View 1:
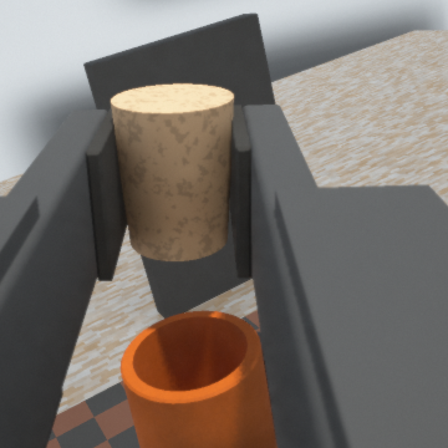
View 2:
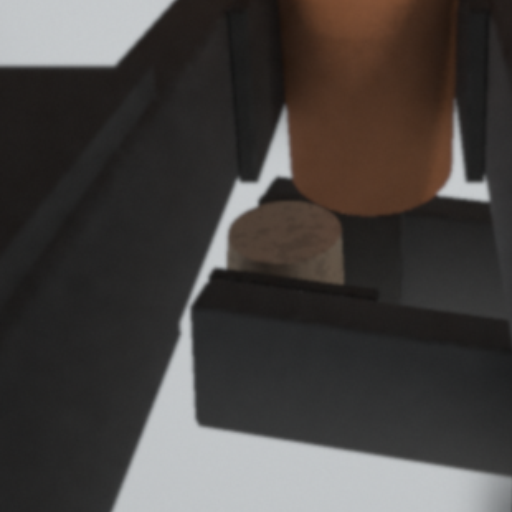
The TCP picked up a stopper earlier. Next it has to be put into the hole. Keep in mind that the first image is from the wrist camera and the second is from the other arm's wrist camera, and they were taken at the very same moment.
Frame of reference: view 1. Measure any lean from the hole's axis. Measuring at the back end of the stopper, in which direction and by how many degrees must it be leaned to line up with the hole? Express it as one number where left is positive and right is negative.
+8°

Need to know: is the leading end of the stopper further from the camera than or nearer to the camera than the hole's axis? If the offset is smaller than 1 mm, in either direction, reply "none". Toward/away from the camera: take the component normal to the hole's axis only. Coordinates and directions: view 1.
further

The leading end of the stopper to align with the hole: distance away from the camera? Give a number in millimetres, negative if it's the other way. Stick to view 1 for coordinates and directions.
-15.1

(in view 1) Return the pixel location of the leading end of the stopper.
x=179, y=238

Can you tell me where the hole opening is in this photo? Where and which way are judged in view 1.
x=189, y=350

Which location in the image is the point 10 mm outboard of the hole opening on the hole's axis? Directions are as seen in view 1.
x=180, y=304

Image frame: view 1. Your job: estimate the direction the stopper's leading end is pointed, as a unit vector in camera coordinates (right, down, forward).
[0.03, 0.94, 0.35]

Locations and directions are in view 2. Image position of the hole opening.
x=371, y=164

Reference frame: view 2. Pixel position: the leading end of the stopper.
x=284, y=230

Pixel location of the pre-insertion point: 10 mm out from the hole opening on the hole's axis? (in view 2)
x=372, y=215

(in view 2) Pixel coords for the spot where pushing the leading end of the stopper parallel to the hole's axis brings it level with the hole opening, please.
x=279, y=156

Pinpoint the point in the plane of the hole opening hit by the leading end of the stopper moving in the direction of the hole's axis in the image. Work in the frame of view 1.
x=192, y=303
